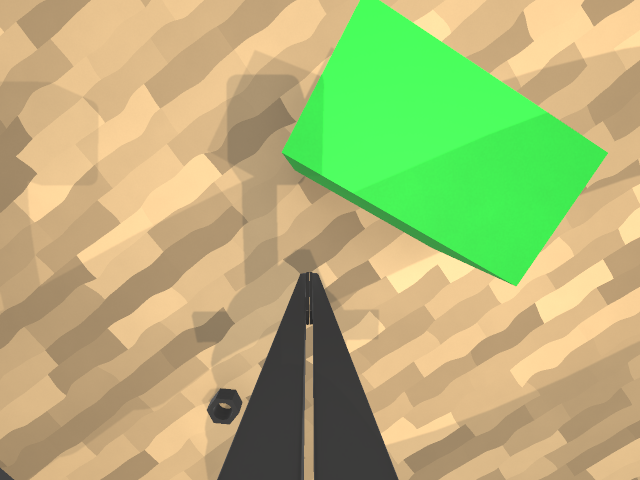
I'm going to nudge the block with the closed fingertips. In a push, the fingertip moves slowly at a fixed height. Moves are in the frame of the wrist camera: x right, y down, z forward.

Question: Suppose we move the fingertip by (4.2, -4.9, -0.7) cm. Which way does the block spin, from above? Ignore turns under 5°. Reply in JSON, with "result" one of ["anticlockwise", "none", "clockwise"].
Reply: {"result": "none"}
